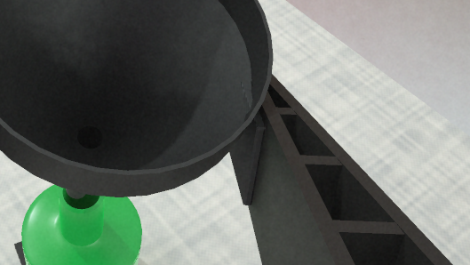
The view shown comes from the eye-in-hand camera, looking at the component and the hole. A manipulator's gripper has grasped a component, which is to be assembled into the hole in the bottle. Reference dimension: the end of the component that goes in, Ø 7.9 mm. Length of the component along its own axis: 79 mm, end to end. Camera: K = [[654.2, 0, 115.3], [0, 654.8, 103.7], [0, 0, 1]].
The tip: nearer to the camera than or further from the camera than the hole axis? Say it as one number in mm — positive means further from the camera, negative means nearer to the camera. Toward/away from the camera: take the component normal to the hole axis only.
-2
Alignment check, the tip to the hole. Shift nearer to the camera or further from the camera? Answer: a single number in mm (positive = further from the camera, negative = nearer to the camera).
2
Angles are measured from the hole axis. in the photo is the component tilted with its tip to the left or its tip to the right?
left
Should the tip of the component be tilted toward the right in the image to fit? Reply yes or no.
yes
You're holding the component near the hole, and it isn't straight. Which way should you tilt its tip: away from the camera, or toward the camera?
toward
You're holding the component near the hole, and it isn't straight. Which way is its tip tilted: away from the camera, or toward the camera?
away
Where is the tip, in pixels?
[76, 188]
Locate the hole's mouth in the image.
[81, 192]
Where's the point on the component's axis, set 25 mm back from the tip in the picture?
[86, 151]
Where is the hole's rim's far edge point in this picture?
[81, 175]
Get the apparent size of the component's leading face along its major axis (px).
22
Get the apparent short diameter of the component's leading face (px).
20
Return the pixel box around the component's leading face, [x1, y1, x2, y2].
[65, 178, 87, 198]
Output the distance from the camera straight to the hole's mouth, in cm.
19.8 cm
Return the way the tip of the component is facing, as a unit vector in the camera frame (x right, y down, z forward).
[-0.15, 0.49, 0.86]
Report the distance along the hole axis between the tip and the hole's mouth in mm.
5 mm
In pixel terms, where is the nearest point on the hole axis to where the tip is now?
[81, 183]
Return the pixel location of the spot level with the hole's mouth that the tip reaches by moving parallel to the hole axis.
[76, 197]
